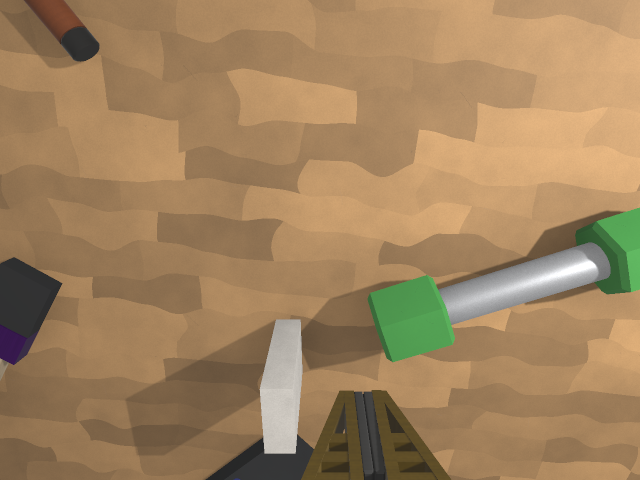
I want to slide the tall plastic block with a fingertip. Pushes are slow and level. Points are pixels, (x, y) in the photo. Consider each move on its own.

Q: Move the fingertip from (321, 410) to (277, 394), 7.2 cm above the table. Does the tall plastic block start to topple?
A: Yes

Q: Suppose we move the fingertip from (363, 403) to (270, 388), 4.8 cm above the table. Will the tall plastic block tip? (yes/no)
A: yes

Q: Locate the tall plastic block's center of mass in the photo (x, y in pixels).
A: (284, 378)
